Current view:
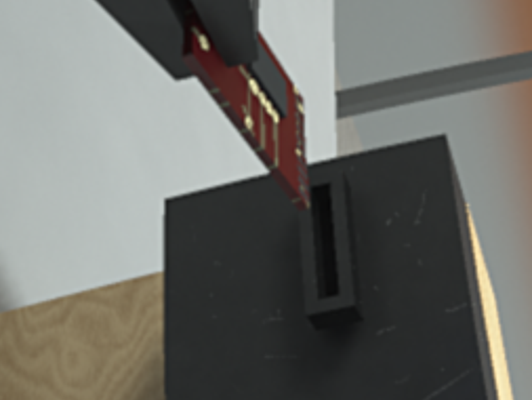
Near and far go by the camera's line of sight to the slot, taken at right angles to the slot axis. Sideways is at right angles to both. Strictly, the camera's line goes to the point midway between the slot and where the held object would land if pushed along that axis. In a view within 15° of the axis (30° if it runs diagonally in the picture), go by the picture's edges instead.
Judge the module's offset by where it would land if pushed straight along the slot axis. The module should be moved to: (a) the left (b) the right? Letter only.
a
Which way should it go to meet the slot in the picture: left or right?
Left
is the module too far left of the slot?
no
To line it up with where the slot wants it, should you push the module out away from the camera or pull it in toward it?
Push out
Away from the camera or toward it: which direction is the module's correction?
Away from the camera.
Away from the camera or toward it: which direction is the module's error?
Toward the camera.
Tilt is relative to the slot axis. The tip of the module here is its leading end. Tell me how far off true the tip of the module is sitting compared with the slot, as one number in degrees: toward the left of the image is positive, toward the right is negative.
-7°
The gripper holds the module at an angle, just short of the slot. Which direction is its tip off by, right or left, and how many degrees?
Right, 7 degrees
